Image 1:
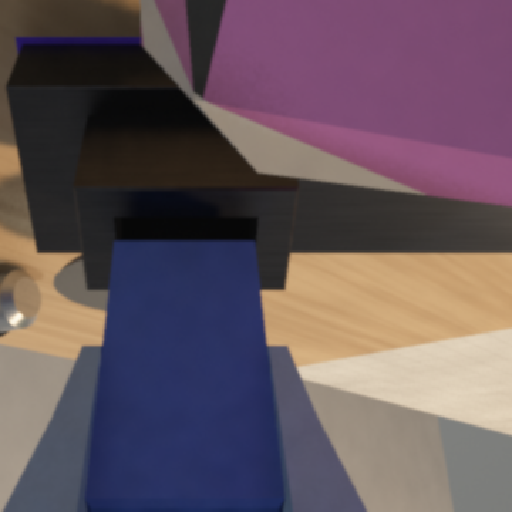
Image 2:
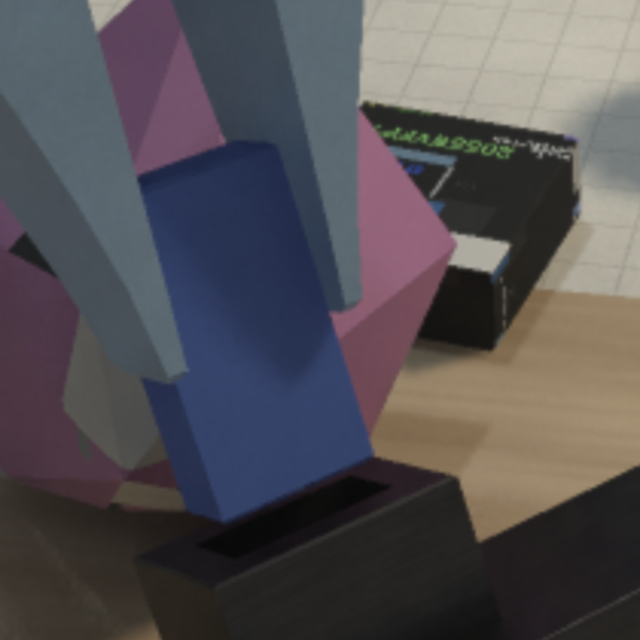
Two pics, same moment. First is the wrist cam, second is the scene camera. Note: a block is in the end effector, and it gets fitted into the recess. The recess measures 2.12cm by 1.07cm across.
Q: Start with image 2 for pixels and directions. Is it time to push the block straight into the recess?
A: Yes. It's lined up and straight, so slide it straight in.
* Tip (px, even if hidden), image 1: (184, 261)
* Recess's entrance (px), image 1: (186, 243)
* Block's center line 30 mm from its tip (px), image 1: (184, 455)
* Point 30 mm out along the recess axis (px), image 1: (186, 424)
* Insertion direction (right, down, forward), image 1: [0.00, -0.62, 0.79]
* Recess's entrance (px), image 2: (294, 515)
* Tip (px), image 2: (282, 487)
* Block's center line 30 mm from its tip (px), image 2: (199, 236)
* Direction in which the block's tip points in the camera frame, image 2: [0.23, 0.90, 0.37]
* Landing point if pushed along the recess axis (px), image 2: (292, 516)
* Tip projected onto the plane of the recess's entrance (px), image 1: (184, 243)
